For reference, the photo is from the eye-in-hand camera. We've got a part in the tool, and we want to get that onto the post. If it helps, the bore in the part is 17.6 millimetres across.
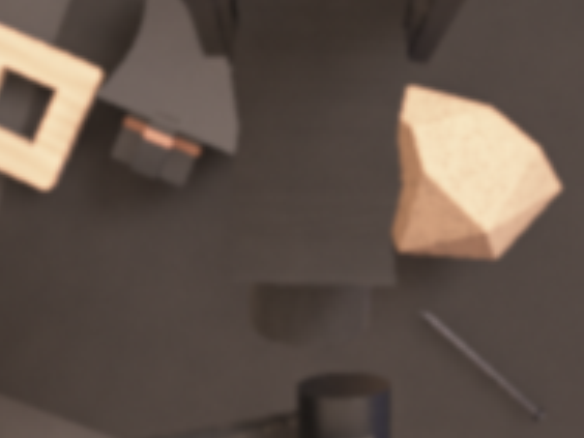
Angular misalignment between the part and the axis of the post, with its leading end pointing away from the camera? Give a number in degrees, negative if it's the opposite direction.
13
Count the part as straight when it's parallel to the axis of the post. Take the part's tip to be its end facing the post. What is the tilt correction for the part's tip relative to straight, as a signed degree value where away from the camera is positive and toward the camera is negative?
-13°
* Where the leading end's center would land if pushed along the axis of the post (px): (310, 379)
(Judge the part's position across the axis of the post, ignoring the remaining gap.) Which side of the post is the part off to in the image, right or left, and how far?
Left, 6 mm
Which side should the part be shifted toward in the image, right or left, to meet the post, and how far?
Right, 6 mm
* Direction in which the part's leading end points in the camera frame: [-0.02, 0.88, 0.48]
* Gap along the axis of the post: 11 mm
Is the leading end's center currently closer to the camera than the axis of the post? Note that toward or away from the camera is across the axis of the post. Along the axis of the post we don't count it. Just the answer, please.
No
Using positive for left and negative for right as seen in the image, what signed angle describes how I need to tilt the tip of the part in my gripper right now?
-4°
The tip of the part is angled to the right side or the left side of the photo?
It is angled to the left side.
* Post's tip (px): (343, 384)
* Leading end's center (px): (308, 321)
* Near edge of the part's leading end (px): (307, 347)
